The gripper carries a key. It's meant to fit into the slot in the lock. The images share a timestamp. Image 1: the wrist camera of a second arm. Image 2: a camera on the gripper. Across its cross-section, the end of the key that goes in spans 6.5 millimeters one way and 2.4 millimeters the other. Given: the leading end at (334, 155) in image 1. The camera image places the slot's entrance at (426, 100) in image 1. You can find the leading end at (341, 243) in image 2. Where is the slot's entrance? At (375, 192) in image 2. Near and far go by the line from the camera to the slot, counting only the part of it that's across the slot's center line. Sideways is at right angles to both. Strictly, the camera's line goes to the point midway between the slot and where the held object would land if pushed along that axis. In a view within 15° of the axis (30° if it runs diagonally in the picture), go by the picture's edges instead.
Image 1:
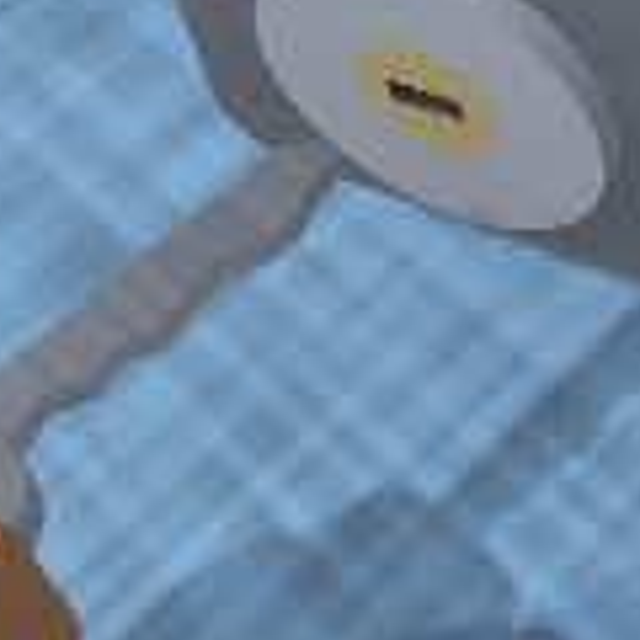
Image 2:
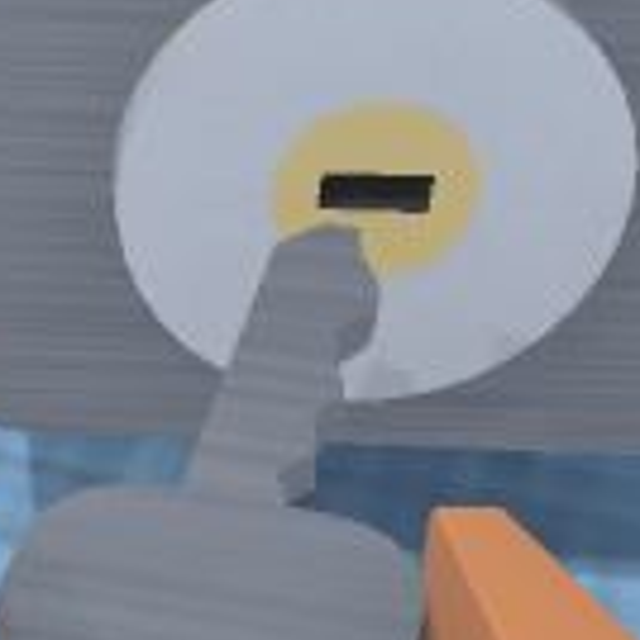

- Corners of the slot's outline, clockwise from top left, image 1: (385, 77), (461, 102), (466, 123), (392, 98)
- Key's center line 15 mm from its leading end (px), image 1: (163, 295)
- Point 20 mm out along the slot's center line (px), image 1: (275, 320)
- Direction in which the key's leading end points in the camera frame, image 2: [0.33, -0.47, 0.82]
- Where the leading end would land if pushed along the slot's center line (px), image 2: (321, 177)
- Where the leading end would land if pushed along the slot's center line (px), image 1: (387, 81)
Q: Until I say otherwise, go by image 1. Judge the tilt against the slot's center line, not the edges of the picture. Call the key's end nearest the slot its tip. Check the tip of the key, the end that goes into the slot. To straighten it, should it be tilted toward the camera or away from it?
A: Away from it
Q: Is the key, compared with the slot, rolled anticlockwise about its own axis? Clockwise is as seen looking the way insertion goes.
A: Yes
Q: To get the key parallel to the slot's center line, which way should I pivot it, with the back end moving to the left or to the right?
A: Right
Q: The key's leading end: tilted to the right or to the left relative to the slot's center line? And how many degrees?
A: 16 deg right
